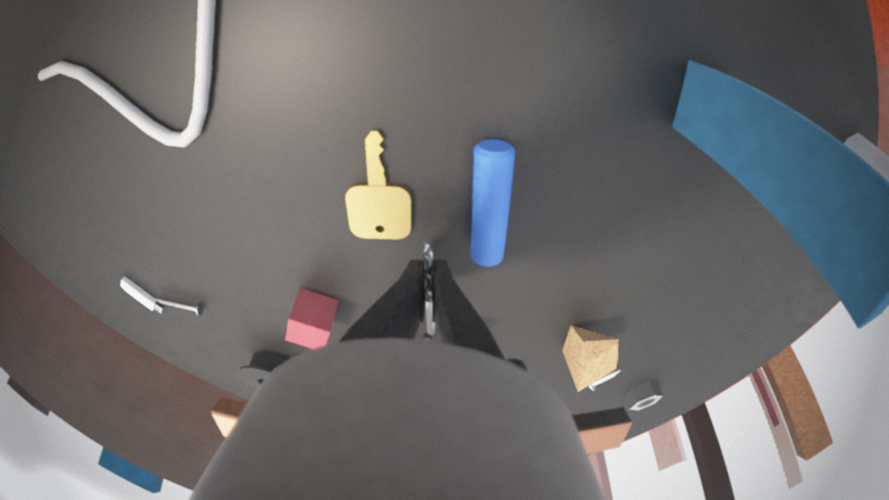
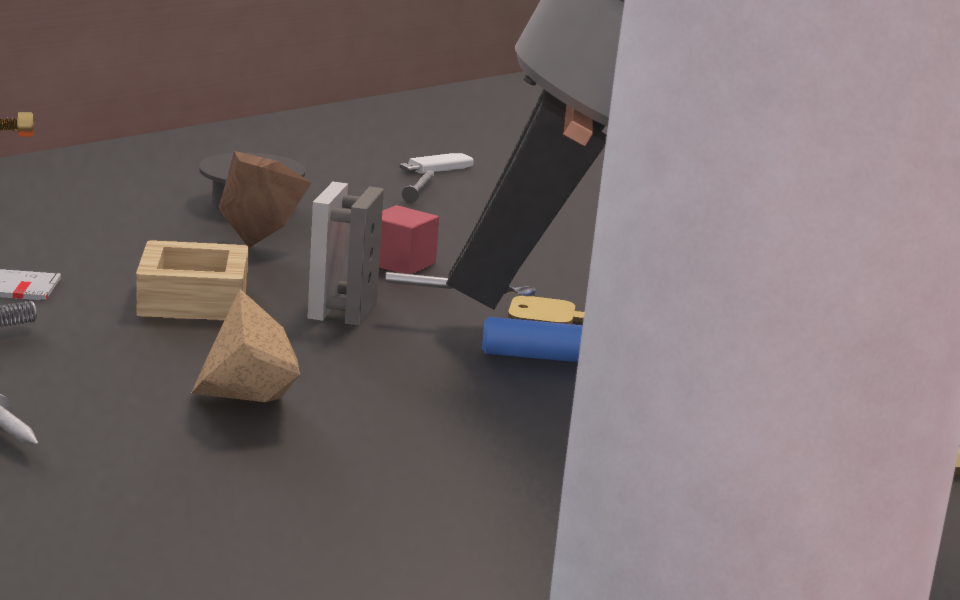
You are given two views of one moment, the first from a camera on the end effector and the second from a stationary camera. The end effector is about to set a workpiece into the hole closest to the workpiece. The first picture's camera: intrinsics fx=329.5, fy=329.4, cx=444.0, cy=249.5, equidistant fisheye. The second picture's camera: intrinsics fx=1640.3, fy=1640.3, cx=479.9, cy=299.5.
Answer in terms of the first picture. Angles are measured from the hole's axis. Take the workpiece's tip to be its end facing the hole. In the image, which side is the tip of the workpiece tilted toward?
Right
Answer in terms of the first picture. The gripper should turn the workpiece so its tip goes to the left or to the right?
So the tip goes to the left.
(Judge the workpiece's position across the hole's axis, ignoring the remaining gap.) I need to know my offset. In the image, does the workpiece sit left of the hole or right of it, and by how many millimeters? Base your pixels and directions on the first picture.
Right of it, 1.6 mm
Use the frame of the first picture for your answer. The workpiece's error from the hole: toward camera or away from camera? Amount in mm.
Toward camera, 1.6 mm.
